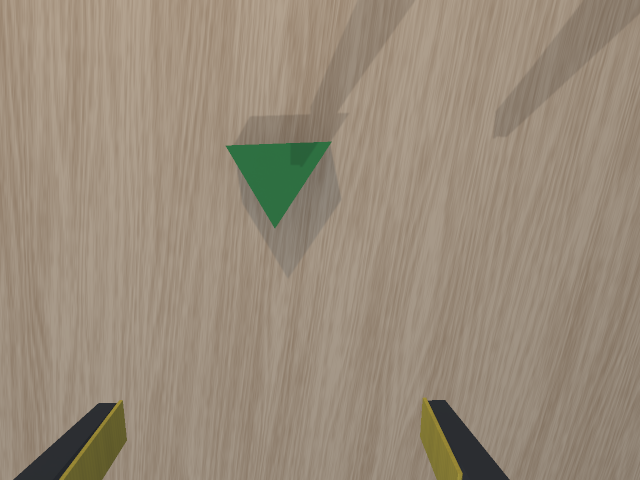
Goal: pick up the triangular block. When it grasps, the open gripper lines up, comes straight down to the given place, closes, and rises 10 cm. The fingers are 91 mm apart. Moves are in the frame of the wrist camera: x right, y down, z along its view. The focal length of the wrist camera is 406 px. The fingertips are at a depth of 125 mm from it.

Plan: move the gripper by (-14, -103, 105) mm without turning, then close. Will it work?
Yes.
